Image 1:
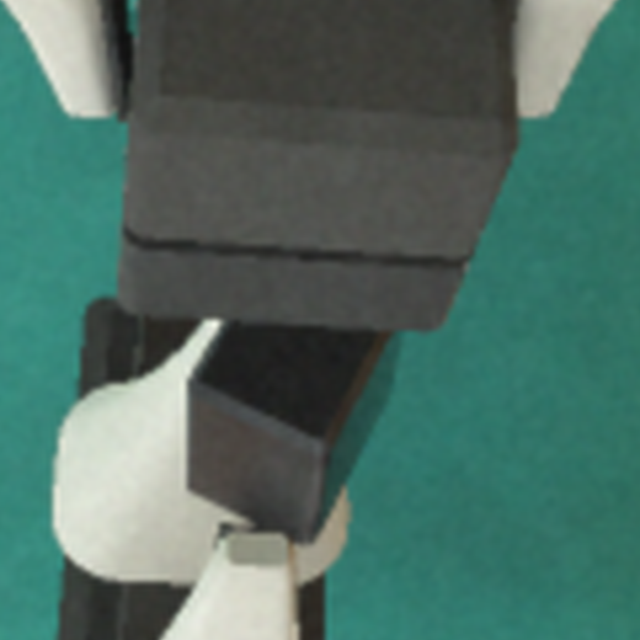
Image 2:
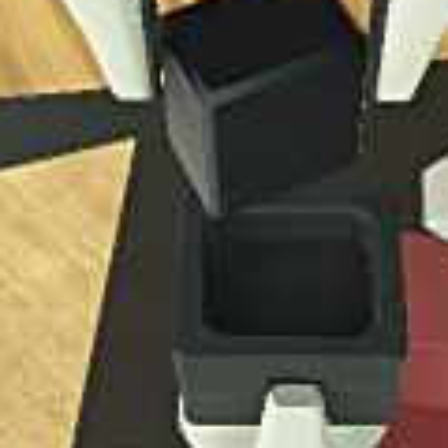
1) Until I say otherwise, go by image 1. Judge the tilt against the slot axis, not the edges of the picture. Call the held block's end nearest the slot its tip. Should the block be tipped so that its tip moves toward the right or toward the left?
Its tip should move toward the right.
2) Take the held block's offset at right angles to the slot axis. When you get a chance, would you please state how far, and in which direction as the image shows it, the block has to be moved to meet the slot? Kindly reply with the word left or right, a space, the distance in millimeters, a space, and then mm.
left 5 mm
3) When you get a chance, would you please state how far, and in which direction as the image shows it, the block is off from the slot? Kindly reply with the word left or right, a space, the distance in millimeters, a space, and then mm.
right 5 mm
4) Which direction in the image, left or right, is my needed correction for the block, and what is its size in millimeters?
Left, 5 mm
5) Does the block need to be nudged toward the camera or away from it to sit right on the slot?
Away from it
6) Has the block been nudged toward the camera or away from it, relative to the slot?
Toward it
